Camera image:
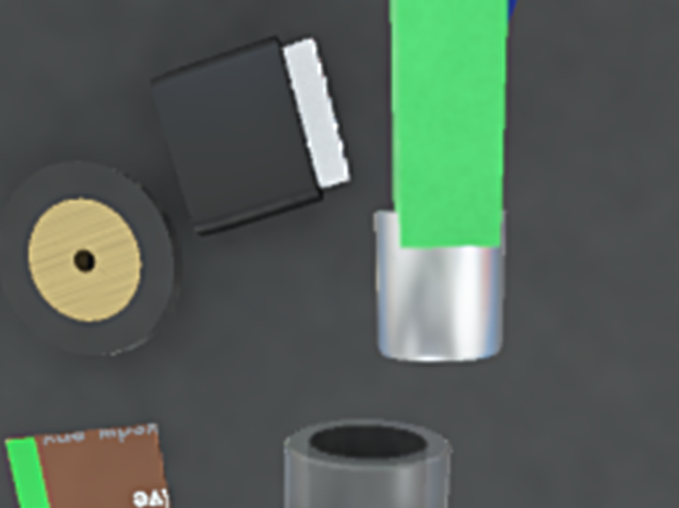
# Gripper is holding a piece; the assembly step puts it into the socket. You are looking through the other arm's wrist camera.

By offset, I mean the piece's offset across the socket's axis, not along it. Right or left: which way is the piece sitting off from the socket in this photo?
right

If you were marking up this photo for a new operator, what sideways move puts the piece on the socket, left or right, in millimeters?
Left, 8.6 mm

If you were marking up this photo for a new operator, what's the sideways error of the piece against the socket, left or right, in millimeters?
Right, 8.6 mm

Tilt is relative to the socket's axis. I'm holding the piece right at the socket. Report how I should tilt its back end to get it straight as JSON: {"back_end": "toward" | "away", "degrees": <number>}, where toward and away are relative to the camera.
{"back_end": "toward", "degrees": 3}

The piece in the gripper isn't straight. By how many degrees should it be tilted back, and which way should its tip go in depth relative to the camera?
3°, tip away from the camera

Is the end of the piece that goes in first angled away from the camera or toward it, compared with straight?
toward

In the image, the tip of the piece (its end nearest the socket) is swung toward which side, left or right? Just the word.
right
